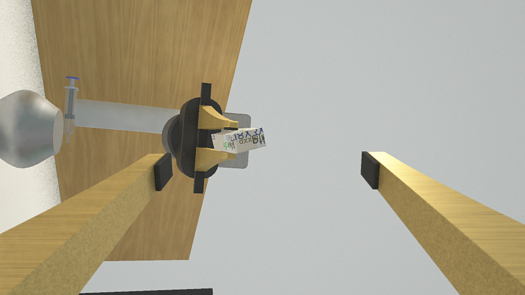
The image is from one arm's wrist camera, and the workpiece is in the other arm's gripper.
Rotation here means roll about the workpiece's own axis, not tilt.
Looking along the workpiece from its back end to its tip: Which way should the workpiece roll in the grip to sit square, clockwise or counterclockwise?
counterclockwise

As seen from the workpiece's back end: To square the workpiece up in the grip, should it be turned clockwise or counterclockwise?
counterclockwise

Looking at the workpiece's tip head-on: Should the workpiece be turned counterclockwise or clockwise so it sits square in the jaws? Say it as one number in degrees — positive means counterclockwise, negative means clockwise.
-18

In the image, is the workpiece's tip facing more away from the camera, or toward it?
toward

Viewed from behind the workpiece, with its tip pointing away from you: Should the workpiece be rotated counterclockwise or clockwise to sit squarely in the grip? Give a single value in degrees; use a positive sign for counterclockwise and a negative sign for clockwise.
18
